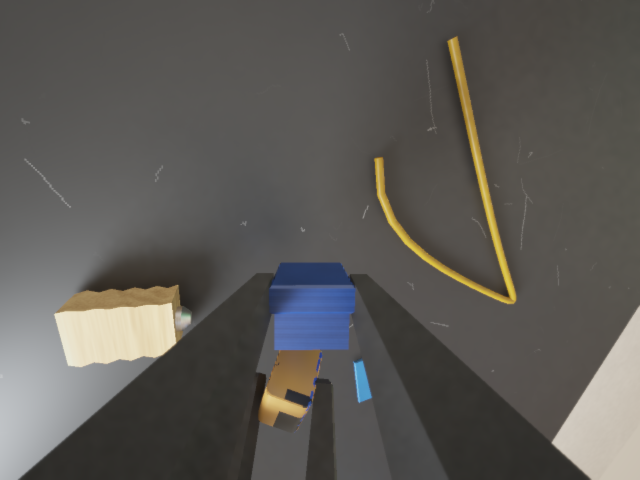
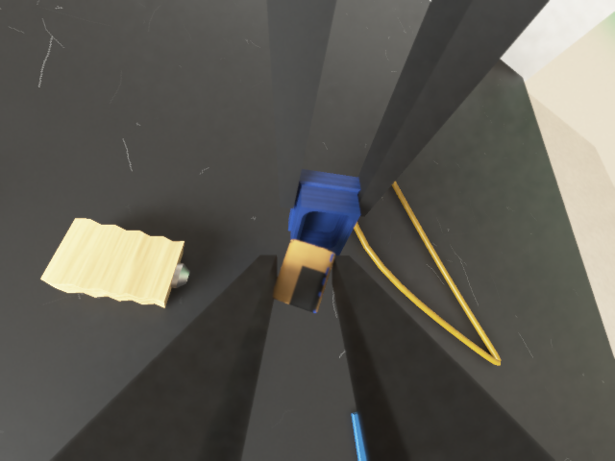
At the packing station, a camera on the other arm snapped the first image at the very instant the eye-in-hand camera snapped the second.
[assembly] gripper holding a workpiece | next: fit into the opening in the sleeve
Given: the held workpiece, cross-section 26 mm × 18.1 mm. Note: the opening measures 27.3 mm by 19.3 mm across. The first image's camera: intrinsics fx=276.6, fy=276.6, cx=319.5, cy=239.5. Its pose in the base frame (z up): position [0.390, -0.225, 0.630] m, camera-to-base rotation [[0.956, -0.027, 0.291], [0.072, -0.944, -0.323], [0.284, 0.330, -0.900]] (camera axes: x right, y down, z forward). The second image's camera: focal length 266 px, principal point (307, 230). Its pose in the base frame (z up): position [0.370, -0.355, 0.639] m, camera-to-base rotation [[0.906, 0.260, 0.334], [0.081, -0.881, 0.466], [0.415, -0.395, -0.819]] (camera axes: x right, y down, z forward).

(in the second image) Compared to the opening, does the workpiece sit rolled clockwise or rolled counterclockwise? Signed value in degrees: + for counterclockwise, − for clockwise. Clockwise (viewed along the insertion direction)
10
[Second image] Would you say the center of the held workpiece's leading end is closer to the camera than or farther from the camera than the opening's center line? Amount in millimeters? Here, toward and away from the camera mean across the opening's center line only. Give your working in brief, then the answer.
The second image: leading end at (314, 250), opening at (322, 234)
The first image: leading end at (296, 369), opening at (310, 327)
Let g be the gap along the axis, d the offset away from the second image's camera, and s the offset to the right in the second image
s ≈ -4.0 mm
In the second image it looks 6.7 mm out along the axis: 0.8 g + 0.6 d + 0.01 s = 6.7
In the first image it looks 15.7 mm out along the axis: 0.9 g - 0.42 d + 0.09 s = 15.7
Solving: g = 14.2 mm, d = -7.7 mm
Answer: 7.7 mm closer
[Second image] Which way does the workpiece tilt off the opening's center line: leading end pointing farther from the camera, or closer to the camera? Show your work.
If it were straight, the workpiece would be seen about 56° from end-on
It's seen about 81° from end-on
Its back end leans 81 - 56 = 25° farther from the camera, so its leading end points closer to the camera
Answer: closer
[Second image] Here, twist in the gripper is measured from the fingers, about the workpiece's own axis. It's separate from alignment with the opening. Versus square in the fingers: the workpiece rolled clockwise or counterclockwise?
counterclockwise
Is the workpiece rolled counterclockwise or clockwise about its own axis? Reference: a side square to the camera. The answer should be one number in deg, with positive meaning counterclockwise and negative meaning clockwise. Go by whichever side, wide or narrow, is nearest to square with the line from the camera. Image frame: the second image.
5
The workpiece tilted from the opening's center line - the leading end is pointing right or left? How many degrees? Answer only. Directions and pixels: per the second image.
20 deg right
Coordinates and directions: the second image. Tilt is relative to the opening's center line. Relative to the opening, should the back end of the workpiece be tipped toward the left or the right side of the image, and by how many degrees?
Toward the right side, 20 degrees
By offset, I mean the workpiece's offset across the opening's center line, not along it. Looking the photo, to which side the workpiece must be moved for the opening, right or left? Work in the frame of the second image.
Right
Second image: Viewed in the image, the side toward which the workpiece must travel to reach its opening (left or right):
Right
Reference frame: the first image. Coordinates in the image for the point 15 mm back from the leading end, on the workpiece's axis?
(288, 387)
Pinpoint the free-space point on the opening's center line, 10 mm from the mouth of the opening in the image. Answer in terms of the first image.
(310, 350)
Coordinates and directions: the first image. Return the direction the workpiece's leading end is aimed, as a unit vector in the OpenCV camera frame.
[0.27, -0.79, -0.55]
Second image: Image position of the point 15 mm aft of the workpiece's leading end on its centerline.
(302, 285)
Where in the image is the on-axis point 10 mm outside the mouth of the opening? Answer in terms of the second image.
(323, 252)
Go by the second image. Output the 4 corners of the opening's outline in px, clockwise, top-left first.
(307, 213), (350, 218), (334, 252), (297, 248)
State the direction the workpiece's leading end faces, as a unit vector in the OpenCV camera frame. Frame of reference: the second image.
[0.32, -0.92, 0.22]
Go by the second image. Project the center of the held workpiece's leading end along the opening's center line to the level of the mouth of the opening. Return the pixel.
(313, 224)
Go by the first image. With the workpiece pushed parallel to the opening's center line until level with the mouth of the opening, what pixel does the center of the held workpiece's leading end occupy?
(296, 335)
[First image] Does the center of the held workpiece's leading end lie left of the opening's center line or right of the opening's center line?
left
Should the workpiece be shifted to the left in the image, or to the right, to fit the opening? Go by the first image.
It should be shifted to the right.
